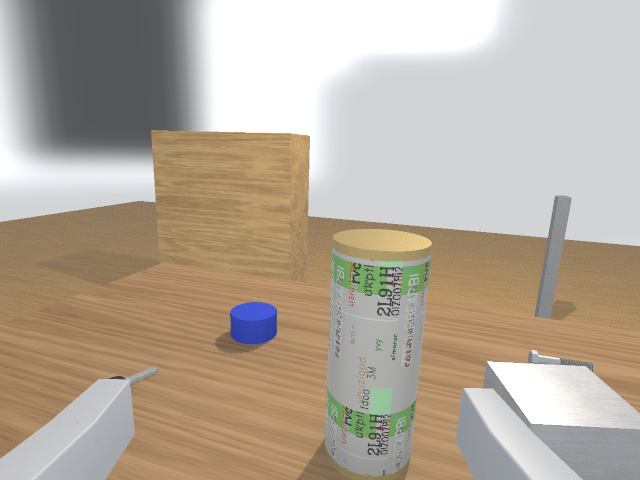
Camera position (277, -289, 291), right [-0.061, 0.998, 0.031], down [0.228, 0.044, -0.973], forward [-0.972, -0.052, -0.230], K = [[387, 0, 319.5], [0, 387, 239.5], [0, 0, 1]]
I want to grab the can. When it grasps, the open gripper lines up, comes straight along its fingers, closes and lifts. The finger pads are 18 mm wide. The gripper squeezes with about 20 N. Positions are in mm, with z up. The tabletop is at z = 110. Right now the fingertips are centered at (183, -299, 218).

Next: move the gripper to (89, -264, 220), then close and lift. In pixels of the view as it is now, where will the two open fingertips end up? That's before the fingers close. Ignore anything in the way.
(297, 289) and (476, 294)

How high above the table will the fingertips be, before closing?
110 mm

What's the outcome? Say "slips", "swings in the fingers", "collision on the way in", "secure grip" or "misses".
slips

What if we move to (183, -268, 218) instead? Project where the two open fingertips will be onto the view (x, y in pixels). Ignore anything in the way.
(240, 415) and (570, 423)
